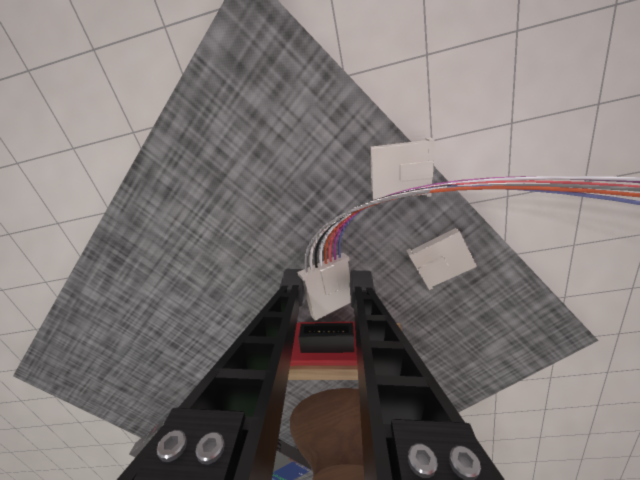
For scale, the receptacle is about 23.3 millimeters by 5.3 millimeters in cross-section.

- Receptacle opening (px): (326, 329)
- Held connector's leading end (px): (333, 308)
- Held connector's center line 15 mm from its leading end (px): (327, 283)
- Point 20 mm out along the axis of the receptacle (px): (323, 298)
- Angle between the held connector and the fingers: 90°
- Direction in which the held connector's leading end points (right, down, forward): [0.19, 0.89, 0.42]
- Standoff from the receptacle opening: 12.3 mm
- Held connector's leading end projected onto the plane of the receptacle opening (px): (334, 326)
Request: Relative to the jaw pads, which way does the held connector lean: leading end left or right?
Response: Right
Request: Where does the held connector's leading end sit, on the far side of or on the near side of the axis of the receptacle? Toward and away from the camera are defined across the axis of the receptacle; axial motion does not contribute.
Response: Far side
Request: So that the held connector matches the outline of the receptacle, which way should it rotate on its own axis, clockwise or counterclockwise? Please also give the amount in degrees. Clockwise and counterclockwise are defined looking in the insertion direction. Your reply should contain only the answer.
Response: Clockwise, 31°
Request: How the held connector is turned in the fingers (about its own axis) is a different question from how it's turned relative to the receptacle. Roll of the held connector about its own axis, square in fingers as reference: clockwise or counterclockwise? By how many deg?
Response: Counterclockwise, 31°
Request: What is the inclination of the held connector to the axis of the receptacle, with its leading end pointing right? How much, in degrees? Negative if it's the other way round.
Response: +7
